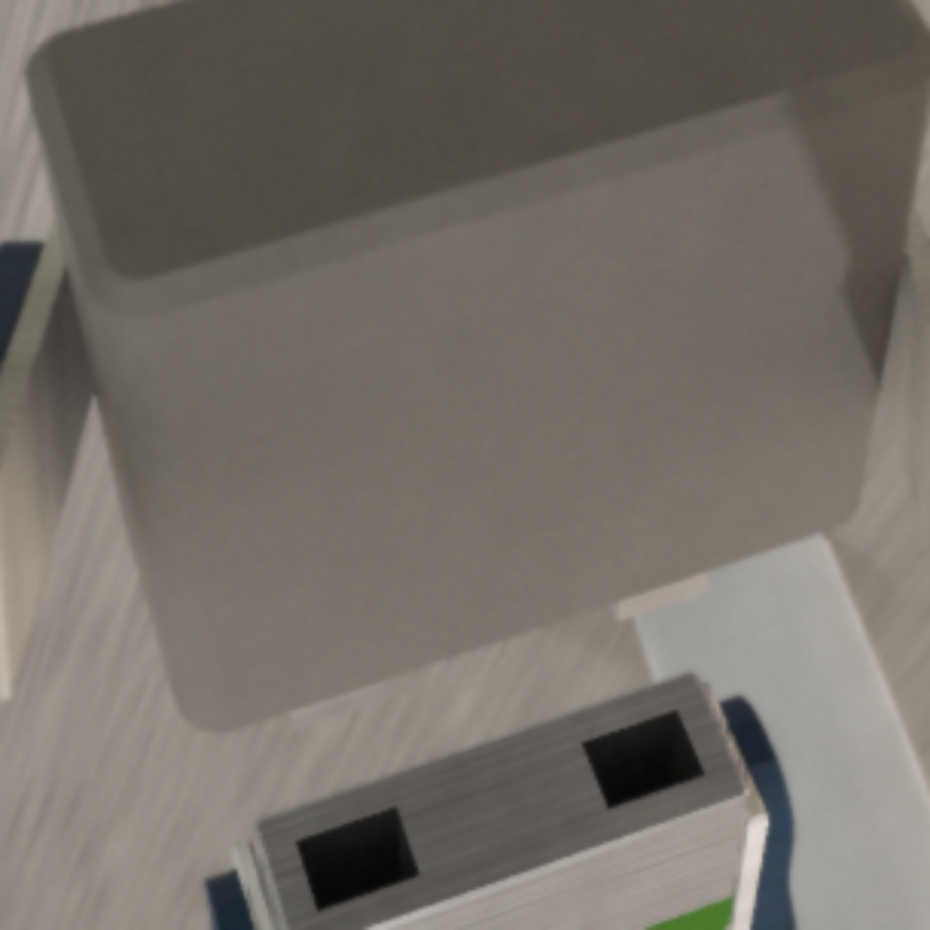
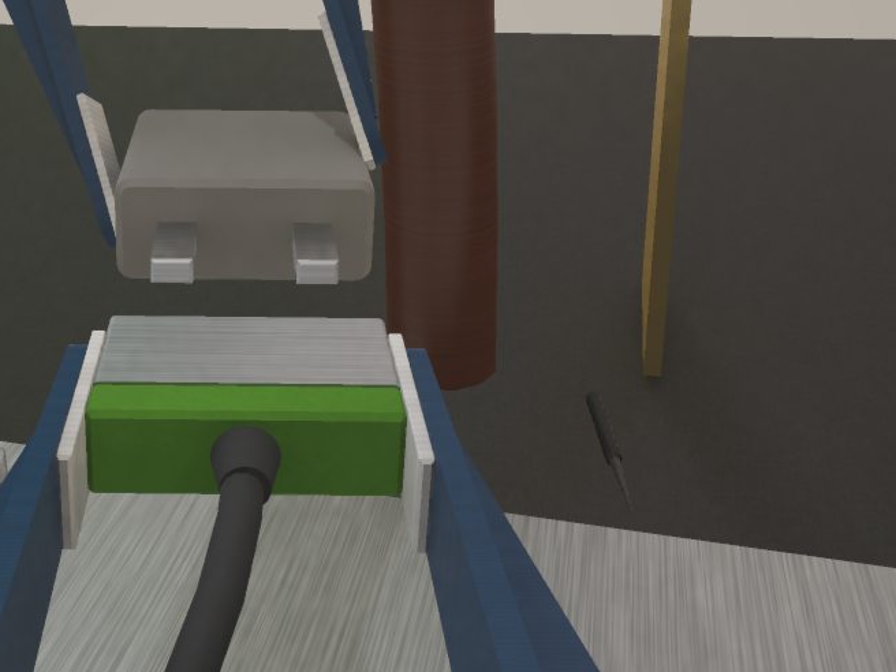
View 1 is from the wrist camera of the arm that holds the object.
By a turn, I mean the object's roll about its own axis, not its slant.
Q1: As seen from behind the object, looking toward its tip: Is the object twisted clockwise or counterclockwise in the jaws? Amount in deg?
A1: counterclockwise, 20°
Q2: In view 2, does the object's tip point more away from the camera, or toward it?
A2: toward
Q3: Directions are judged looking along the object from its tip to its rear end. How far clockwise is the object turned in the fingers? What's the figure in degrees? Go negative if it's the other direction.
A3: +20
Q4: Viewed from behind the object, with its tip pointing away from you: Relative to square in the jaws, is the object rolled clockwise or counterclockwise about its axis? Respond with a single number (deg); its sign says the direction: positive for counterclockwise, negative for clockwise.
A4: +20
